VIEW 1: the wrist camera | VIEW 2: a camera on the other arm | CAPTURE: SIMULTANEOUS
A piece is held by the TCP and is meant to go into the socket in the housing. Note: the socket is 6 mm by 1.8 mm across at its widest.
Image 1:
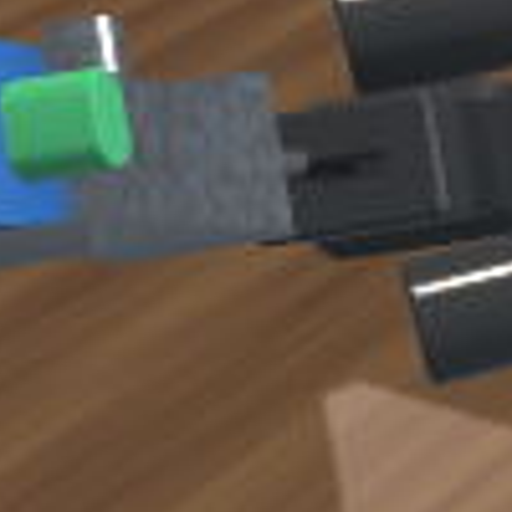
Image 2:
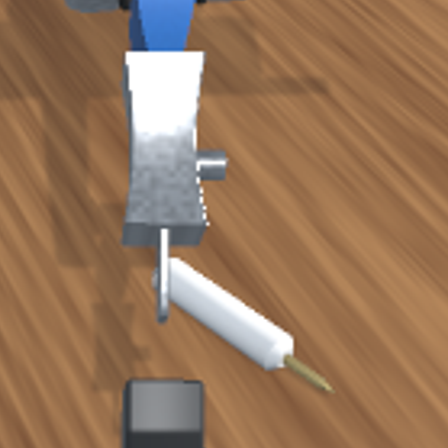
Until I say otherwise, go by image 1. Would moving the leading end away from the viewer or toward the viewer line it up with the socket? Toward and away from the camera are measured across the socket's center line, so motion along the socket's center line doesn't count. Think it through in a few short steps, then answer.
Image 1: leading end at [270, 166], socket at [341, 168]
Image 2: leading end at [162, 319], socket at [161, 386]
Let g be the gap along the axis, d the offset away from image 1's camera, and s the offset downward in image 1
s ≈ -0.1 mm
In image 1 it looks 3.9 mm out along the axis: 0.37 g + 0.93 d = 3.9
In image 2 it looks 7.6 mm out along the axis: 0.99 g - 0.13 d - 0.01 s = 7.6
Solving: g = 7.8 mm, d = 1.1 mm
Answer: Toward
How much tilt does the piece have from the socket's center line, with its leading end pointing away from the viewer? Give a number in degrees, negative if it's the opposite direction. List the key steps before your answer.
Leading end at [270, 166]
20 mm back along its center line: [92, 166]
If it were straight, that would be at [92, 166]
The difference has a component of 0.0 px toward the viewer
At about 20.25 px/mm, that's 0.0 / 20.25 = 0.0 mm
Its tail end leans asin(0.0 / 20) = 0° that way
Answer: 0
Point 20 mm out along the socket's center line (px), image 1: [191, 168]
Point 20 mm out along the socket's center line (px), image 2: [160, 215]
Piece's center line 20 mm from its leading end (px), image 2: [162, 154]
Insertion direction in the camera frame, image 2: [-0.03, 0.98, -0.21]
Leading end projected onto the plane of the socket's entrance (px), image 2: [162, 387]
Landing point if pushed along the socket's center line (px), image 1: [323, 166]
